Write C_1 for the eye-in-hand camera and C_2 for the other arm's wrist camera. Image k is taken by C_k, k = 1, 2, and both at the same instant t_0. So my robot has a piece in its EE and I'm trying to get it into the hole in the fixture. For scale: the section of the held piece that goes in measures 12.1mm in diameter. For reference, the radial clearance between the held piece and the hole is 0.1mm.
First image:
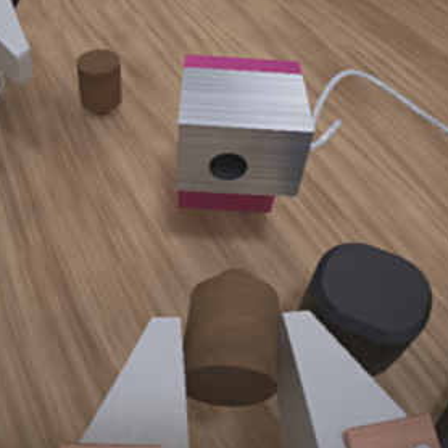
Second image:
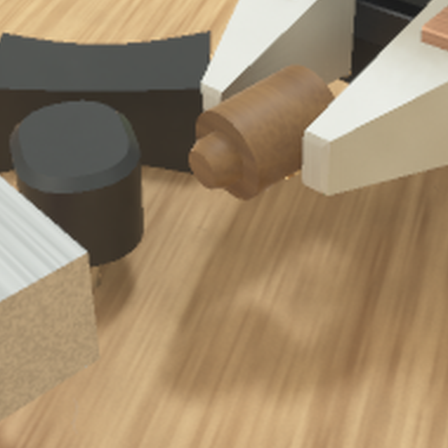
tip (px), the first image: (236, 279)
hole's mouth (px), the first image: (228, 167)
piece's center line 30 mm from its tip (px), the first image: (227, 385)
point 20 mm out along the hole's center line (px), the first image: (228, 216)
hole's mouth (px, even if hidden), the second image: (47, 271)
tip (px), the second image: (201, 170)
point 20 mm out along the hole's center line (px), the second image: (126, 227)
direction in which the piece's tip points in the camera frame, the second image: [-0.83, 0.48, -0.29]
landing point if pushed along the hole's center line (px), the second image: (40, 258)
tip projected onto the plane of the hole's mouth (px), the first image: (234, 162)

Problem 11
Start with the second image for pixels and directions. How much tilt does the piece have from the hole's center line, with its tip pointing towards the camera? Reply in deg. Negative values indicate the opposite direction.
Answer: -6

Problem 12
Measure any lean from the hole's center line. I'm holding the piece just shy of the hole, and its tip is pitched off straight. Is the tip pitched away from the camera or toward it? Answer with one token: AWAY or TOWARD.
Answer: AWAY

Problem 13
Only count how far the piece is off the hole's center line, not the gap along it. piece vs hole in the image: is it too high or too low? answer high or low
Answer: high
